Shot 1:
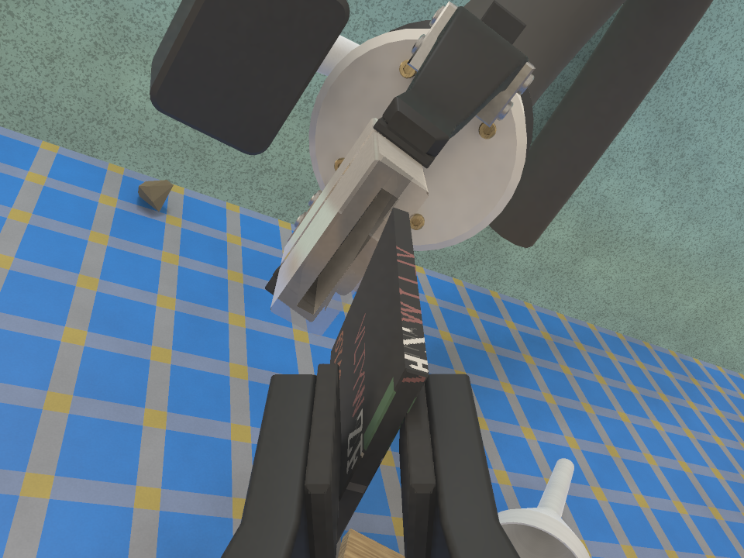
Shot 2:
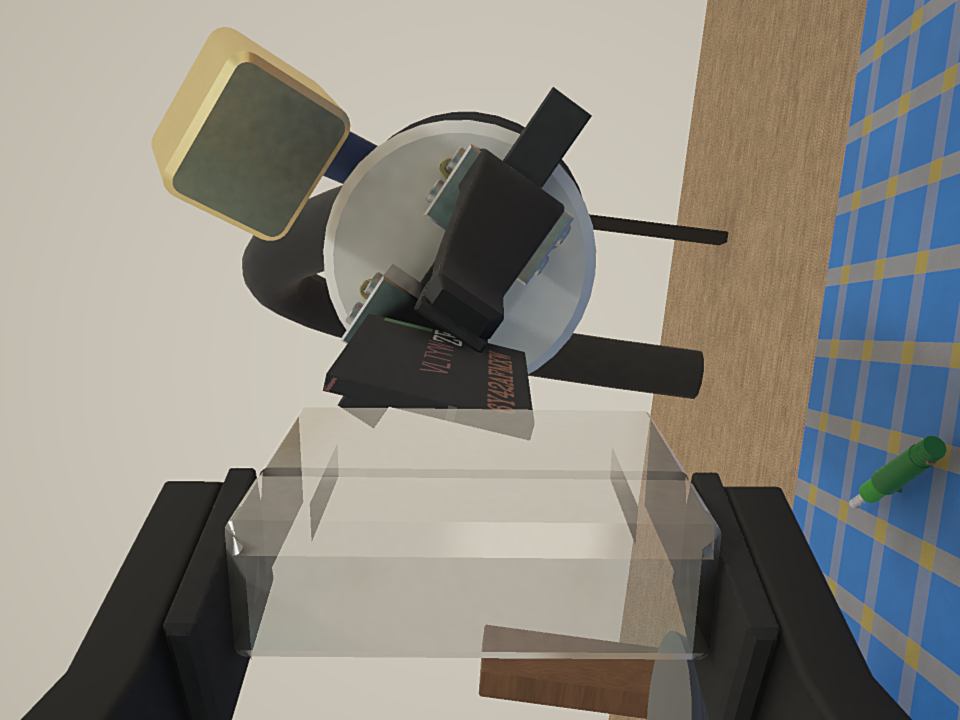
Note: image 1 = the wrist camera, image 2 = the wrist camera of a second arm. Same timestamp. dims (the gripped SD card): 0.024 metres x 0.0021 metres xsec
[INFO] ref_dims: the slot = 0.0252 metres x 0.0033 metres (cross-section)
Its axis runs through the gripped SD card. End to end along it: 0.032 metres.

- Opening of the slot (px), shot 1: (345, 255)
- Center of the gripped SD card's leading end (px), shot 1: (367, 285)
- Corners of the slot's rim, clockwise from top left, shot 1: (381, 188), (399, 199), (313, 314), (296, 305)
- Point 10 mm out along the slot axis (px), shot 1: (344, 286)
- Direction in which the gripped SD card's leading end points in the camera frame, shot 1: [-0.01, -0.52, 0.85]
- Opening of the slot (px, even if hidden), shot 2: (474, 461)
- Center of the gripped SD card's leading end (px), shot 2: (429, 408)
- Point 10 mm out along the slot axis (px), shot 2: (475, 424)
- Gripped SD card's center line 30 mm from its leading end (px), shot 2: (445, 342)
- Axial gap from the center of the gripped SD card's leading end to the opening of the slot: 16.5 mm
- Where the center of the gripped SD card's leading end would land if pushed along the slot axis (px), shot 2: (418, 465)
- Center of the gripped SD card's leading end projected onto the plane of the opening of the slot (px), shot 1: (366, 232)

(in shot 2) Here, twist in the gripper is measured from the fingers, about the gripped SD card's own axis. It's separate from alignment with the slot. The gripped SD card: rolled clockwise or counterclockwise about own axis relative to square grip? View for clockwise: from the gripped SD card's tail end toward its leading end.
Clockwise

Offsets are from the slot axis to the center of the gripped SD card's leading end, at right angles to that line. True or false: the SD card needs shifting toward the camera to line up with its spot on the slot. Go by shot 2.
True

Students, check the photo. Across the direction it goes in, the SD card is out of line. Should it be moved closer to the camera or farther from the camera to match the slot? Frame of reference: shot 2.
Closer

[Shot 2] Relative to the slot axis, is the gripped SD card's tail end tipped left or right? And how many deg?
Right, 1°

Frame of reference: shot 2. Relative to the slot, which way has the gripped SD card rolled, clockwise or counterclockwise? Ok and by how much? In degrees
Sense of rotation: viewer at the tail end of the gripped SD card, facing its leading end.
Counterclockwise, 13°

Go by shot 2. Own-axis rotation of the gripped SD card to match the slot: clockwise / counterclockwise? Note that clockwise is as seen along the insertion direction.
Clockwise
